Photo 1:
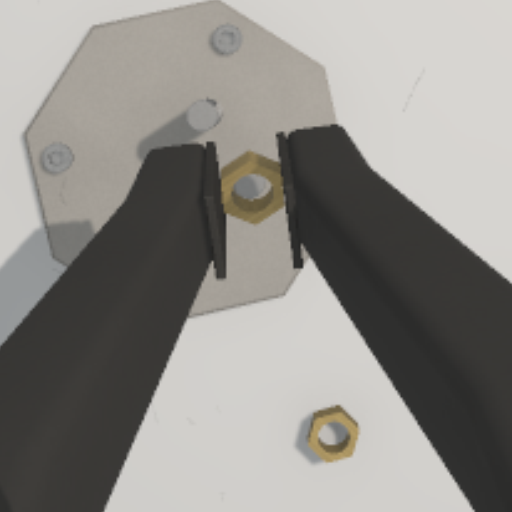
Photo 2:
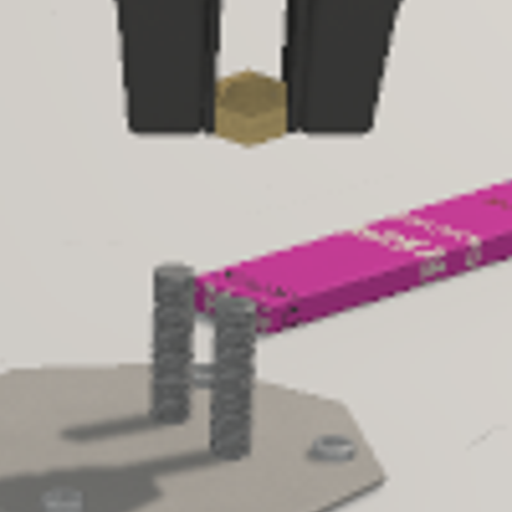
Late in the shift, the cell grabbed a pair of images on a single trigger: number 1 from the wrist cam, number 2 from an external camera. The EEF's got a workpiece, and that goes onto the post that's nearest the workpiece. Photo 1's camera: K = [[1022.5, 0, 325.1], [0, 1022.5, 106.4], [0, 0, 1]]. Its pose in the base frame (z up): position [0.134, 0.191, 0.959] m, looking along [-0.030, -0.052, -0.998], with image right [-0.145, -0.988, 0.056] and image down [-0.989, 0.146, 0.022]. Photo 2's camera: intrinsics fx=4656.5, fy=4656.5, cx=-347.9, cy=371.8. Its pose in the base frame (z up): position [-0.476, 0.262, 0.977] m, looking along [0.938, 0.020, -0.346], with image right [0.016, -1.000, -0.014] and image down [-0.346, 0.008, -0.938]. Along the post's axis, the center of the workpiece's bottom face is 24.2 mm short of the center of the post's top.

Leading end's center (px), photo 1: (251, 180)
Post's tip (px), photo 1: (249, 183)
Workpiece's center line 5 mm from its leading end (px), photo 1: (252, 193)
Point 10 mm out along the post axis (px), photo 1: (248, 188)
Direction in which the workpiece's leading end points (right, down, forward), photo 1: [-0.09, -0.33, 0.94]
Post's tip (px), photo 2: (235, 302)
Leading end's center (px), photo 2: (247, 125)
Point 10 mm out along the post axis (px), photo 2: (237, 232)
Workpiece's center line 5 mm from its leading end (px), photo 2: (249, 94)
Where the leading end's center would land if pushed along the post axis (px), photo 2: (242, 296)
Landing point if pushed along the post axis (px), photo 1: (254, 168)

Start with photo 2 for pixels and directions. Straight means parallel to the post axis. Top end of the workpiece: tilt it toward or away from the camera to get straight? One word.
away

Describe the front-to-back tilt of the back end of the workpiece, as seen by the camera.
Leaning toward the camera

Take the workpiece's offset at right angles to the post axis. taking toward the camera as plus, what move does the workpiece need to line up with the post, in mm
+2.7 mm

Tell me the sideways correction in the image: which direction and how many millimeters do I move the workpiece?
Left, 0.9 mm

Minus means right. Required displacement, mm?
0.9 mm
